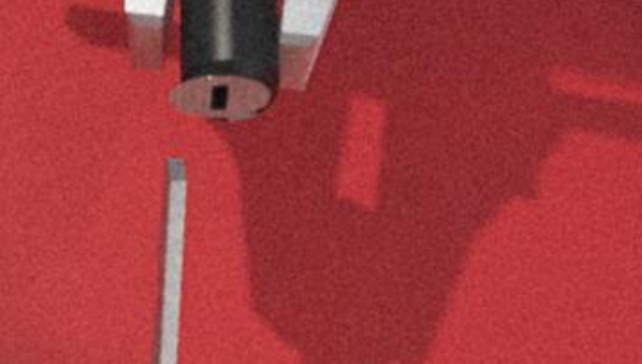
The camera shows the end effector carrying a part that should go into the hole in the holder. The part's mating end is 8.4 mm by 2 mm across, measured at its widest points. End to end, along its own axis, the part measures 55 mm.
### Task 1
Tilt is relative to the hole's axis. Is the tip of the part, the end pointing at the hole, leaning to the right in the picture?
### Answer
Yes
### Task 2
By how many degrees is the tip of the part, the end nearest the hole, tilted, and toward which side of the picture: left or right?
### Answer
4.1° to the right
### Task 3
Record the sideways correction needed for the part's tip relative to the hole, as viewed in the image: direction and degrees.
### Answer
Left, 4.1°
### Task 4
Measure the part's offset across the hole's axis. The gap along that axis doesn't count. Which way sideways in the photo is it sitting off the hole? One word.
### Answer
left
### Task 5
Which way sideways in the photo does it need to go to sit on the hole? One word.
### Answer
right
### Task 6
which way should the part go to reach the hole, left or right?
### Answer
right
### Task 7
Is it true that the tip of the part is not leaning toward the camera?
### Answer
No
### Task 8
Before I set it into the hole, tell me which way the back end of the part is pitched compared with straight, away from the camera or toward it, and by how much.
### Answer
Away from the camera by 19.1°
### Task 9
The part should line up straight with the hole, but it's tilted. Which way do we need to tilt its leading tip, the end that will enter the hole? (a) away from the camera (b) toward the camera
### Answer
a
